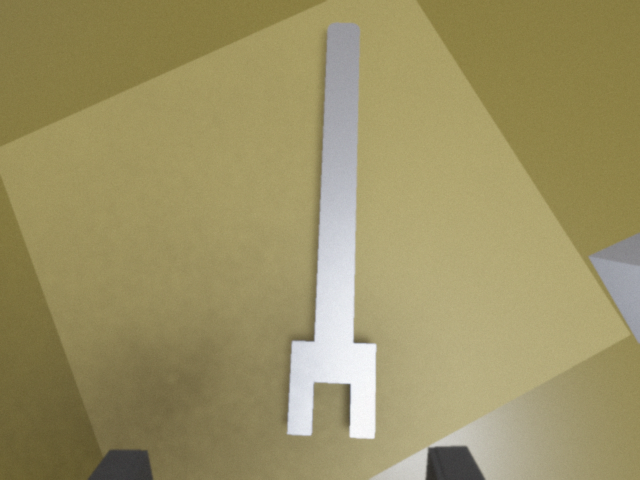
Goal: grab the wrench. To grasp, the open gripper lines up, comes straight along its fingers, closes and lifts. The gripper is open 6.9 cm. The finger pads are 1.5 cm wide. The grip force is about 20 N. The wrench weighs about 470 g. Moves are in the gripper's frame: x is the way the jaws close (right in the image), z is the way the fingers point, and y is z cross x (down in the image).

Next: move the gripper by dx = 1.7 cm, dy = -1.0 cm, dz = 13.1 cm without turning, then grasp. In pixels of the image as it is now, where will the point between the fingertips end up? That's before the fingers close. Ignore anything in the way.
(337, 252)

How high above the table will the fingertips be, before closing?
0.8 cm

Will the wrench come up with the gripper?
Yes
